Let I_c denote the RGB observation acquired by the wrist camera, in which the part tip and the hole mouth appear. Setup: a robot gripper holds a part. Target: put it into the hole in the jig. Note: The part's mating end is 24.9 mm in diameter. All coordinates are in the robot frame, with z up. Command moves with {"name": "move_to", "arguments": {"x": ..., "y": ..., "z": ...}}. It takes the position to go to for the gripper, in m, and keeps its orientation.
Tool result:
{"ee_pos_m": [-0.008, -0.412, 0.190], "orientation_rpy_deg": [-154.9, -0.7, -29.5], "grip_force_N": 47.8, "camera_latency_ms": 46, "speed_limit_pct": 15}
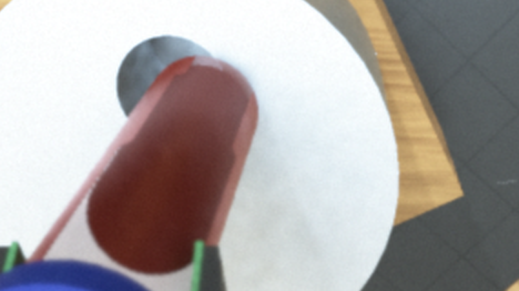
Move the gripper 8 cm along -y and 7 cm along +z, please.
{"name": "move_to", "arguments": {"x": -0.008, "y": -0.492, "z": 0.260}}
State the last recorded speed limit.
15%
